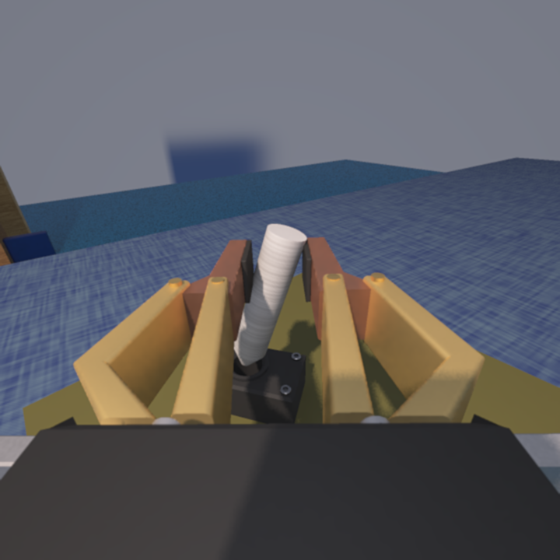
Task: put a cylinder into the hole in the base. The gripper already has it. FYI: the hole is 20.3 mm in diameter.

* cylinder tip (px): (245, 362)
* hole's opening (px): (247, 361)
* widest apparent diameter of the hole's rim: 31 px
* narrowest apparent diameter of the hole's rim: 22 px
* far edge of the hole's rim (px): (245, 351)
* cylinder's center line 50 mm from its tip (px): (267, 294)
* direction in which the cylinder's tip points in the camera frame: [-0.27, 0.85, 0.46]

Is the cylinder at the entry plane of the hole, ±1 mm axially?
no
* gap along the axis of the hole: 8.8 mm
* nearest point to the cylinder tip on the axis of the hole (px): (245, 351)
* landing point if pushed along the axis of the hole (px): (246, 372)
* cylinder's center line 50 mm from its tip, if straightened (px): (237, 292)

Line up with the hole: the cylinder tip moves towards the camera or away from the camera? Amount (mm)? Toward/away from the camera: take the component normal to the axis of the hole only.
away, 9.1 mm

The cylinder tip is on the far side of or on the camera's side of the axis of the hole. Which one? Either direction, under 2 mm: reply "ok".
camera's side

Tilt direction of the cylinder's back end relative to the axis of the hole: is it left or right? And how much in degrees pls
right, 18°
